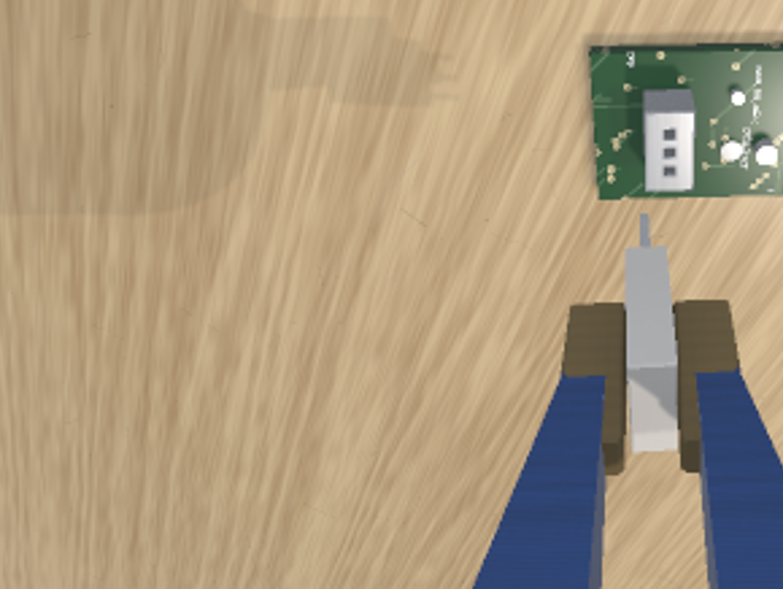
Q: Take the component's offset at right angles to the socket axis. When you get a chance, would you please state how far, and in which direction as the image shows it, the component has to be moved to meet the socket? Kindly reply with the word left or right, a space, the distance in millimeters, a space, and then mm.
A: right 6 mm
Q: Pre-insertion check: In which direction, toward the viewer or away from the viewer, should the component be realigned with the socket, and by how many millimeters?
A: Away from the viewer, 8 mm
